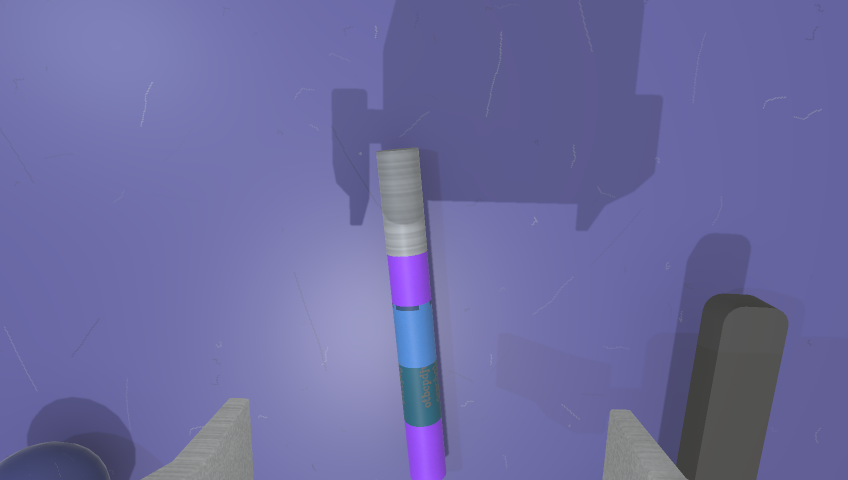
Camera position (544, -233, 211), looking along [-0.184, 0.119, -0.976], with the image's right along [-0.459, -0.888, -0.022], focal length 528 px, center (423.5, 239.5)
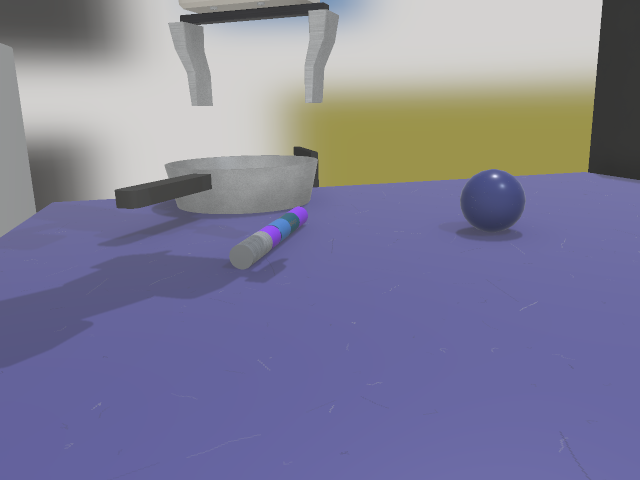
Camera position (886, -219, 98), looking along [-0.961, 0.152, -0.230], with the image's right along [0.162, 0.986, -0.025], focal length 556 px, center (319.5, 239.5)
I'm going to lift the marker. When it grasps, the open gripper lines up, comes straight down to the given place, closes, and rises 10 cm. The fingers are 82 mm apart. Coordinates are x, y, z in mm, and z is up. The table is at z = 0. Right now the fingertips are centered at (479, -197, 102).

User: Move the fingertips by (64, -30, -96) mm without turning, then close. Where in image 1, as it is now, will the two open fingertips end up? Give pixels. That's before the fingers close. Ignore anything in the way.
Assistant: (316, 128) and (532, 133)

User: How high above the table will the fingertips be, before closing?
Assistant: 7 mm

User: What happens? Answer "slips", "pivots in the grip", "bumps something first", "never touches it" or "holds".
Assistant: holds
